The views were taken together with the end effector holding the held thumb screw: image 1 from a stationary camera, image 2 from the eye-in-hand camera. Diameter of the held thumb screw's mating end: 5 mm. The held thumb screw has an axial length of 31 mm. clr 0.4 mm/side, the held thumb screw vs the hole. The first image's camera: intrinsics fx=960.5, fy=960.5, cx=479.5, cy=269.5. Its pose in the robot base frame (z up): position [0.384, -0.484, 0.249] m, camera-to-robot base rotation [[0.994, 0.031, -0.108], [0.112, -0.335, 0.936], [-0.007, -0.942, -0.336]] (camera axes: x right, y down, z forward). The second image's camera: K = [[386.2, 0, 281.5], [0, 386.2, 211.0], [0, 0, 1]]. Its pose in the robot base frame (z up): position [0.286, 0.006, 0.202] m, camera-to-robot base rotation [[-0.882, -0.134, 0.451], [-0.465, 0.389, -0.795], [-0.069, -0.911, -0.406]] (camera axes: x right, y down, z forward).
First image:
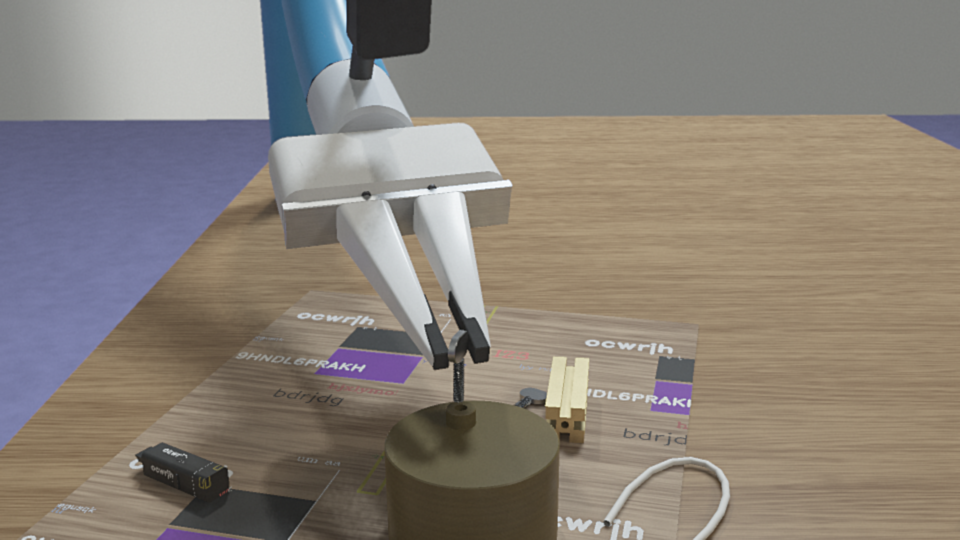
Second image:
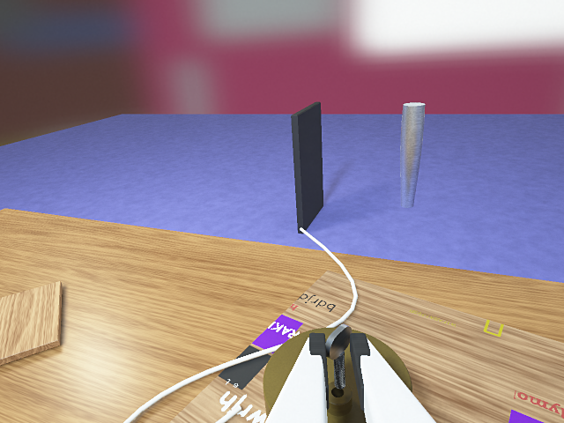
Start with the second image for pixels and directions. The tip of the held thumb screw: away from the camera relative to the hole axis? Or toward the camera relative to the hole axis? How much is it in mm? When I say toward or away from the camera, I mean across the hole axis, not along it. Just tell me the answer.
Away, 0.5 mm
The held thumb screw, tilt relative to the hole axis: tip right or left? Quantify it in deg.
Right, 1 degree
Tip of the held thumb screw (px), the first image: (458, 400)
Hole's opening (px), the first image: (460, 407)
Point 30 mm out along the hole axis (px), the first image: (459, 344)
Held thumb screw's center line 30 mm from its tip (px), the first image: (459, 336)
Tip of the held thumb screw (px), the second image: (339, 385)
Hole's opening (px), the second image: (337, 392)
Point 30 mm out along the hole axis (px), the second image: (336, 341)
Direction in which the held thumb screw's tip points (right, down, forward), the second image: [0.09, 0.92, 0.39]
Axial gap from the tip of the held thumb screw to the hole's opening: 4.0 mm
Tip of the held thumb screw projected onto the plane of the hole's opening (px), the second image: (340, 391)
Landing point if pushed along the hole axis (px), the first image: (458, 408)
